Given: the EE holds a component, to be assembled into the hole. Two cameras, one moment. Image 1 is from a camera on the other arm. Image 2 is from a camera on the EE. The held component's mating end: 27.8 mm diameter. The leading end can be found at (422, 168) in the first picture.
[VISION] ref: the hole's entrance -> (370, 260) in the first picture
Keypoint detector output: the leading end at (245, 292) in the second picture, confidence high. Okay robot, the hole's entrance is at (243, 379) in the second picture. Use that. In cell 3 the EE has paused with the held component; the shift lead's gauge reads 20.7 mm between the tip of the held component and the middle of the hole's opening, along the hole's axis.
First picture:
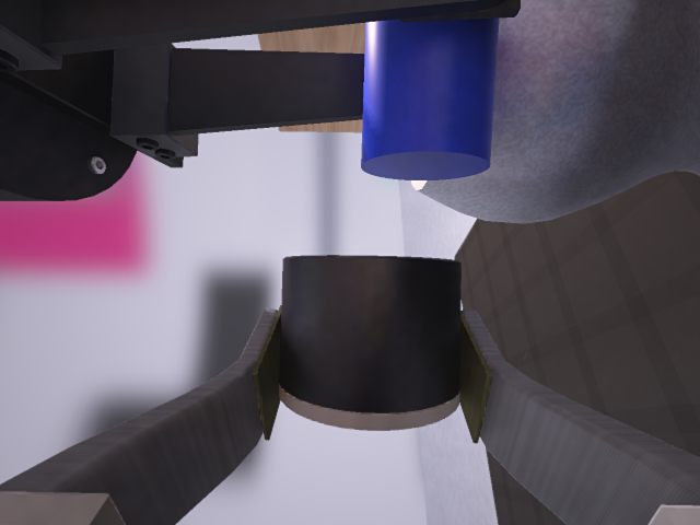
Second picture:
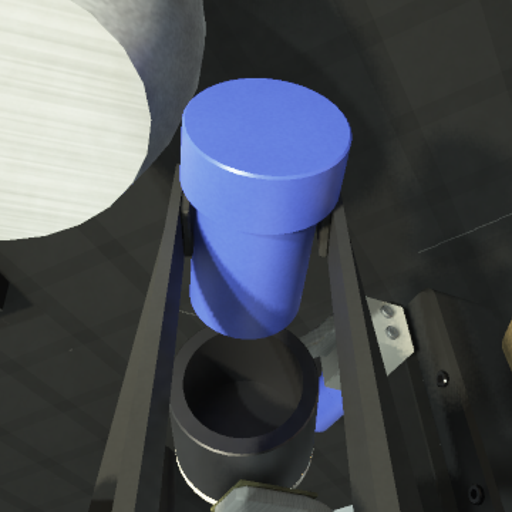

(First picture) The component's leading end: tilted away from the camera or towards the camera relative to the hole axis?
Away
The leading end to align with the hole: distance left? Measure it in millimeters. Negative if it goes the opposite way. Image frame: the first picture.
11.2
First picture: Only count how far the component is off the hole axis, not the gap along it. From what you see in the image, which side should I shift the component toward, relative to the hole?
The left
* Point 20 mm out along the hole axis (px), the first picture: (372, 172)
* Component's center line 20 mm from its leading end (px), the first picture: (427, 76)
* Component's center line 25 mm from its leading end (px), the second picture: (254, 220)
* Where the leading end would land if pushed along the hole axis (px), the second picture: (246, 342)
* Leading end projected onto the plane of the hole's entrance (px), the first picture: (421, 261)
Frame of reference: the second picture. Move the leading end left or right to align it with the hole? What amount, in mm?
1.0 mm left
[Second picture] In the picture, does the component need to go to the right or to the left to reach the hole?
It needs to go to the left.
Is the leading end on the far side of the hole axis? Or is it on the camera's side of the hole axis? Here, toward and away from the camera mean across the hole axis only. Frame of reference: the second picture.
Far side
